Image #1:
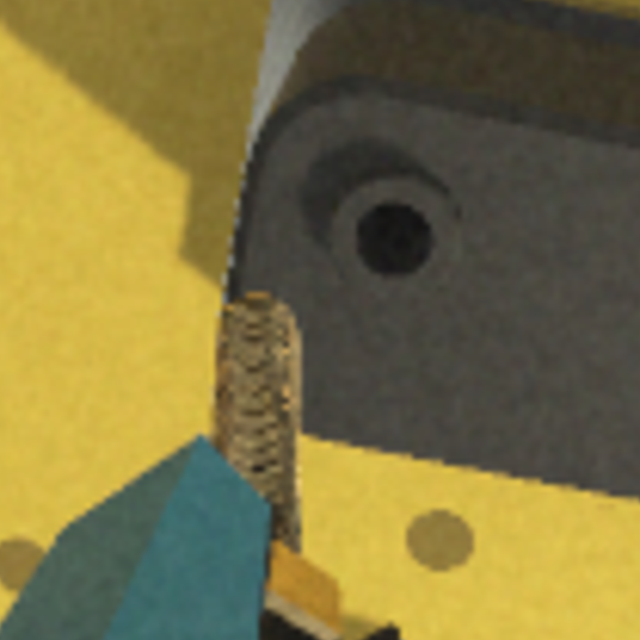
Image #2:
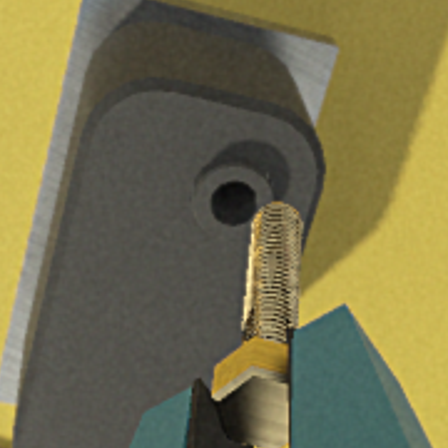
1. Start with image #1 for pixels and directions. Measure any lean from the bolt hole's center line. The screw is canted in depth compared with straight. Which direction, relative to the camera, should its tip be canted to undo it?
Away from the camera

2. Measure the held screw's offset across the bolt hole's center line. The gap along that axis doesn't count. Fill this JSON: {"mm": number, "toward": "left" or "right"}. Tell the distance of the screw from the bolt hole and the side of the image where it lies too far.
{"mm": 8.7, "toward": "left"}

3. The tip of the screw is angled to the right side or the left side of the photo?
It is angled to the left side.

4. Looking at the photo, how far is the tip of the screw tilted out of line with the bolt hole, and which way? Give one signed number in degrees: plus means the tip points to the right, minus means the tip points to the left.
-9°

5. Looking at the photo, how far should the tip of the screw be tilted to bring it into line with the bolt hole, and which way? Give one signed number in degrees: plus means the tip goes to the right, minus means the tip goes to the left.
9°
